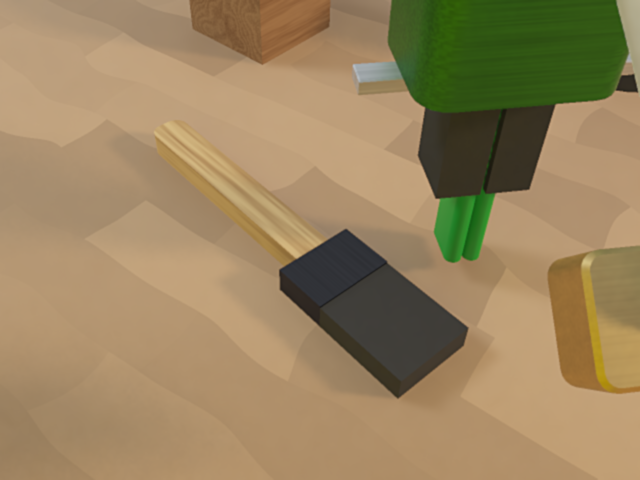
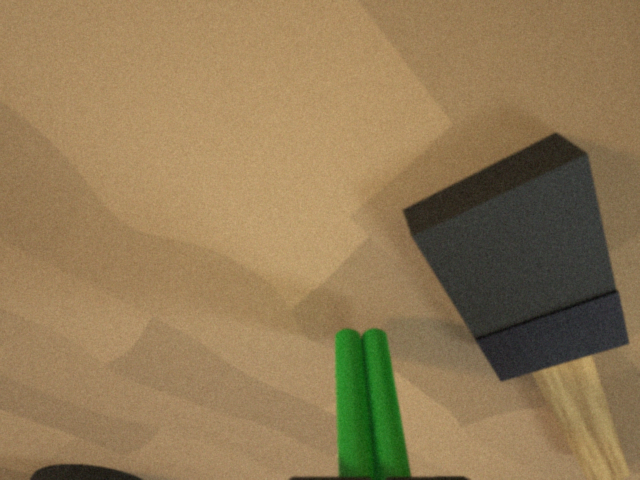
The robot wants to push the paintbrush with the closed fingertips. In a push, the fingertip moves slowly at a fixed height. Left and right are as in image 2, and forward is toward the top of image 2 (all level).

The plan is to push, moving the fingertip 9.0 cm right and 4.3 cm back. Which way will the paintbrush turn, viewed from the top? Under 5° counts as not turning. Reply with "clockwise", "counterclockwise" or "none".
counterclockwise
